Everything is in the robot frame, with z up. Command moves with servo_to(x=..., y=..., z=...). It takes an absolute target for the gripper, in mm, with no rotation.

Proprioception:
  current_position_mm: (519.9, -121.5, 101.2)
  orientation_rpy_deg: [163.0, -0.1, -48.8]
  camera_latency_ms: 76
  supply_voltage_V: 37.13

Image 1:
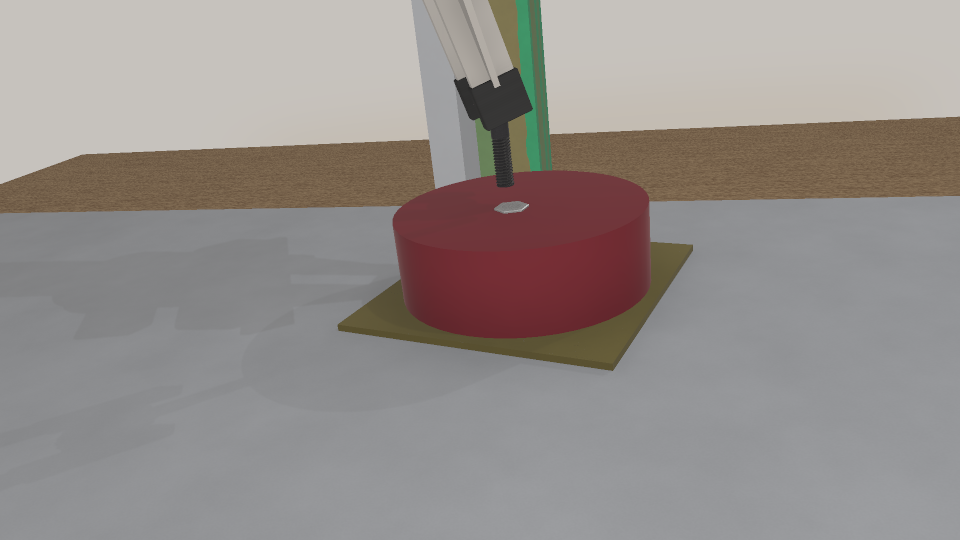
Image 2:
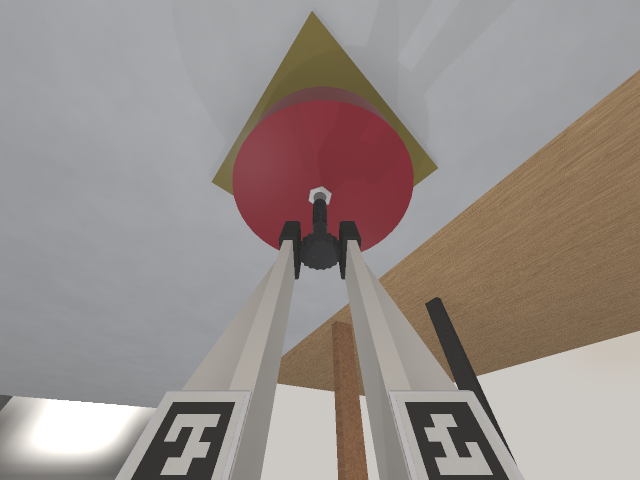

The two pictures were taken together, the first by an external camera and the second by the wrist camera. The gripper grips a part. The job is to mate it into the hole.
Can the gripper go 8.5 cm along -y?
servo_to(x=519.9, y=-206.5, z=101.2)
